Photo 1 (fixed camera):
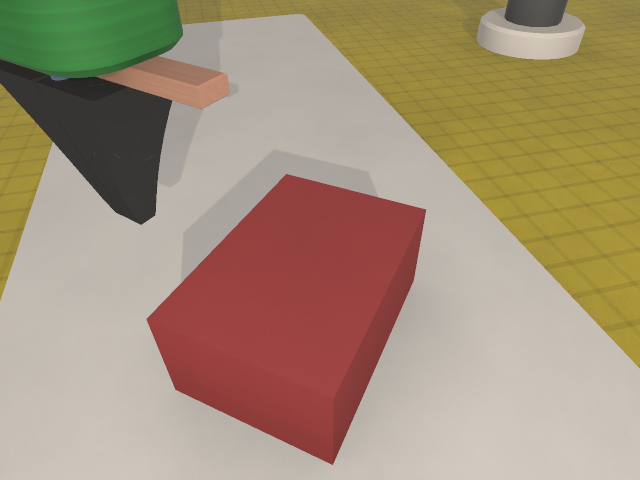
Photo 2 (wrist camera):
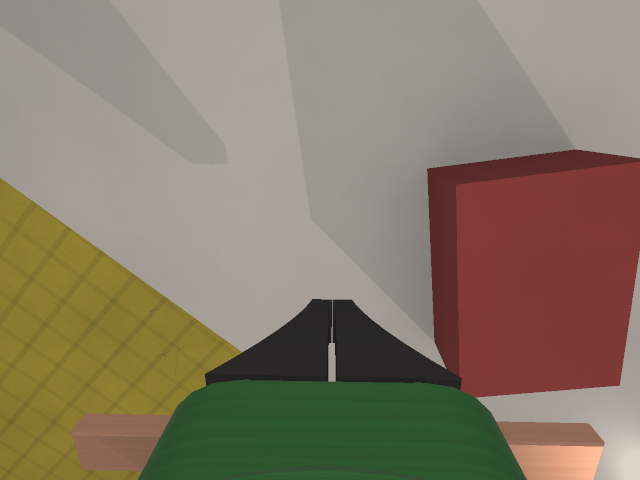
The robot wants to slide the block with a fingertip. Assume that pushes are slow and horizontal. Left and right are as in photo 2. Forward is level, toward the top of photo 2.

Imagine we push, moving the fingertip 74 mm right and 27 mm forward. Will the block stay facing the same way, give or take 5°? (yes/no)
no

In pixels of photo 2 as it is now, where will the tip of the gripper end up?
(542, 242)

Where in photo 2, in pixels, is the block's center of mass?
(518, 271)

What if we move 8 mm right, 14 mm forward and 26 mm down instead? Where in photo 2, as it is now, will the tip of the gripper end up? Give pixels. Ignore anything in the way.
(352, 248)

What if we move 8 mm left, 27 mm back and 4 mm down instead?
(311, 359)

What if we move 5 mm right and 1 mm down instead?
(344, 305)

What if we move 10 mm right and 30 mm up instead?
(366, 355)
